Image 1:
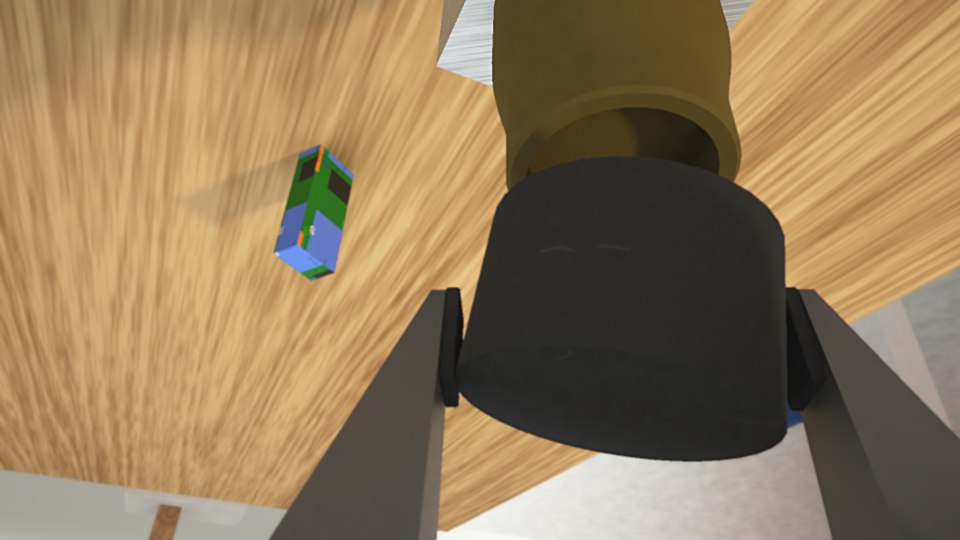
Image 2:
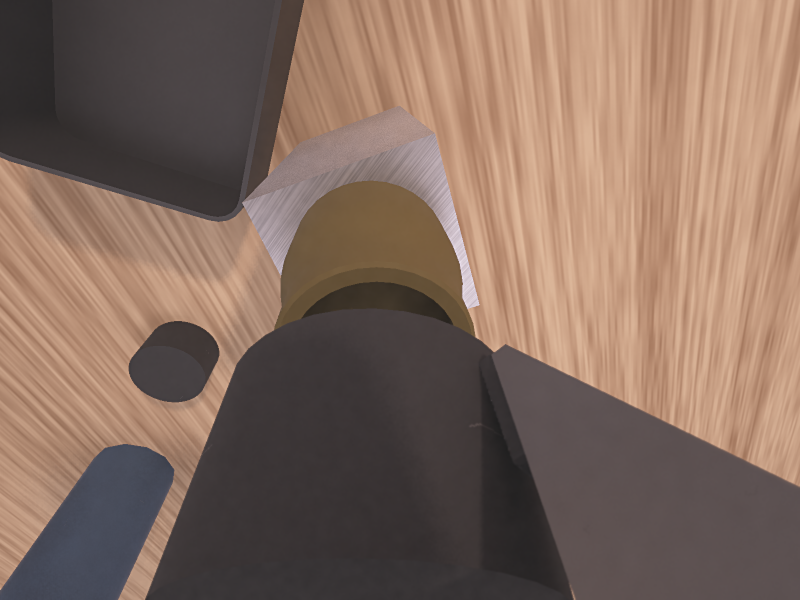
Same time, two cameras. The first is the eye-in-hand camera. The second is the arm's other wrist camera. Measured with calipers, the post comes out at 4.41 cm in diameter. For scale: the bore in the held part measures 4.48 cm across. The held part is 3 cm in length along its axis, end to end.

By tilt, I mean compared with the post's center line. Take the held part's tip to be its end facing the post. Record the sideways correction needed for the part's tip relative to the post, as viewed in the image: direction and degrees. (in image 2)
Left, 3.8°
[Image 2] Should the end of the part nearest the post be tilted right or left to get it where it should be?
left
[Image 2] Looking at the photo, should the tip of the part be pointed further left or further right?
It should be pointed further left.
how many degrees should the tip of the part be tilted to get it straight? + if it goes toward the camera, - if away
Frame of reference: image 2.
-11.3°
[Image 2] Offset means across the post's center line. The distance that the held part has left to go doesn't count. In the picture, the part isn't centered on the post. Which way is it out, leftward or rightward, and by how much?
Leftward, 0.9 mm
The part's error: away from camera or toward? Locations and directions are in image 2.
Toward the camera.
